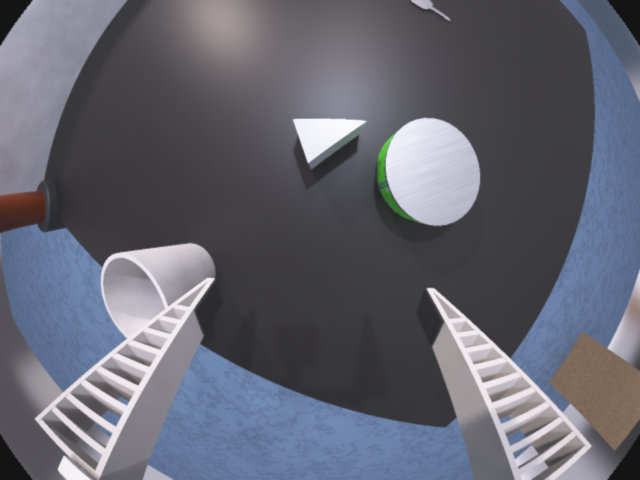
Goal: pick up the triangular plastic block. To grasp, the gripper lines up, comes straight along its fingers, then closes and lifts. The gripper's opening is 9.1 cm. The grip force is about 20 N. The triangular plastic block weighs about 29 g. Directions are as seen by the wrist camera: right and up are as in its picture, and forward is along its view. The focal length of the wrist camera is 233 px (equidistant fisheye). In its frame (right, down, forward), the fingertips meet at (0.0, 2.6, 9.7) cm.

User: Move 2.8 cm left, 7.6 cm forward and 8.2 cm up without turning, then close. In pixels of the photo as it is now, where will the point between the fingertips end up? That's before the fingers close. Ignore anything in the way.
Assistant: (284, 166)

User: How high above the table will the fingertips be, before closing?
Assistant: 2.1 cm

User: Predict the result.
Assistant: A finger catches its edge, and pushes it aside.

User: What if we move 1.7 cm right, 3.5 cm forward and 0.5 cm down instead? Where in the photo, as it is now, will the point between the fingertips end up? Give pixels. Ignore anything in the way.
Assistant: (348, 293)

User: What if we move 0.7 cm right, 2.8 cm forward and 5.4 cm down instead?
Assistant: (331, 371)

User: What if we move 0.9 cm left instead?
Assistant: (298, 299)

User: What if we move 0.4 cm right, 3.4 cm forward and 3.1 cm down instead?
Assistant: (326, 334)
